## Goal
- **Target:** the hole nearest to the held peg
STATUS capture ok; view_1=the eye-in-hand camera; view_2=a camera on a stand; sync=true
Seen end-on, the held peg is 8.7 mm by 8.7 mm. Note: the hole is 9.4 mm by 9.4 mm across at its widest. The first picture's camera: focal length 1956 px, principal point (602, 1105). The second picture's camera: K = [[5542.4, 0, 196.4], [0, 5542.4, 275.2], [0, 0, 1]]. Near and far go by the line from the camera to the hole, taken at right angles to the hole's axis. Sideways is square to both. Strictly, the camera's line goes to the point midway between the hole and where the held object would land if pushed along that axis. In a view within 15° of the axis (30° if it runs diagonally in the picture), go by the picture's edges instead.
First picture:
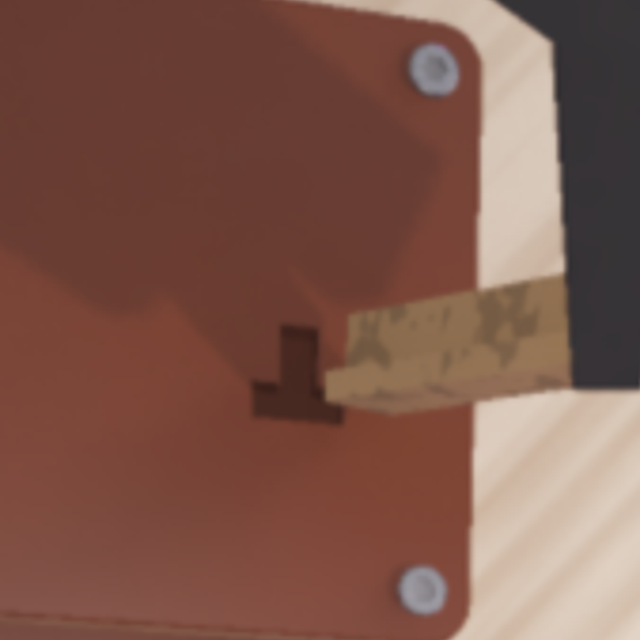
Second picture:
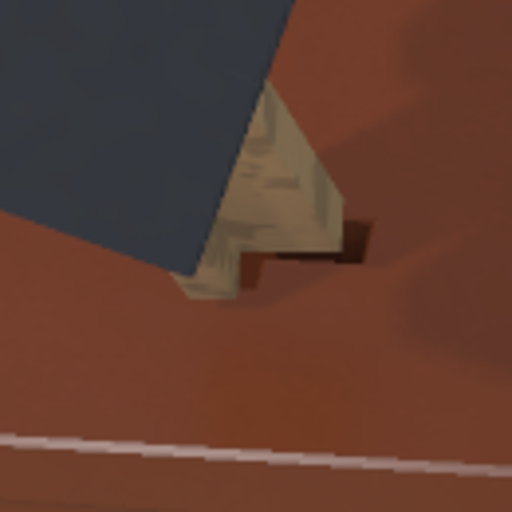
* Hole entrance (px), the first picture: (298, 373)
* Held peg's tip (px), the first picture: (358, 363)
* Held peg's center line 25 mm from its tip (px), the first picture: (535, 333)
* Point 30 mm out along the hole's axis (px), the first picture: (341, 286)
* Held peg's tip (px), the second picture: (267, 225)
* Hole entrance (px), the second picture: (287, 236)
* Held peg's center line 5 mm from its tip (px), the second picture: (250, 199)
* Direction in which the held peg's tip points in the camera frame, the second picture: [0.21, 0.29, 0.93]
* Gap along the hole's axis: 5.5 mm
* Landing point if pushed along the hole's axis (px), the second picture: (274, 297)
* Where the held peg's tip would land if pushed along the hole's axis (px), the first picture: (350, 377)

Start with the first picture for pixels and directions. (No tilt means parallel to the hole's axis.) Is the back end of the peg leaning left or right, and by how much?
Right, 30°

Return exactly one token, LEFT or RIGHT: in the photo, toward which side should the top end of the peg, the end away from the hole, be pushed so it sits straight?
LEFT

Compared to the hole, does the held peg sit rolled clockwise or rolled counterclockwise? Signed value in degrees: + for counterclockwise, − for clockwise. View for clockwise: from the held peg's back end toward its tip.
2

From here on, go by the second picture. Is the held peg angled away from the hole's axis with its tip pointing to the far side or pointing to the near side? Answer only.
Far side

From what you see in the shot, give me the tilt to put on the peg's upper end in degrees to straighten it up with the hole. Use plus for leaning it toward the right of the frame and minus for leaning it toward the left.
10°

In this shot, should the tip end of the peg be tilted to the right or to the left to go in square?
It should be tilted to the left.

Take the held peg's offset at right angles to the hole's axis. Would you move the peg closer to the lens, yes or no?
No

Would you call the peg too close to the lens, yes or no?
Yes
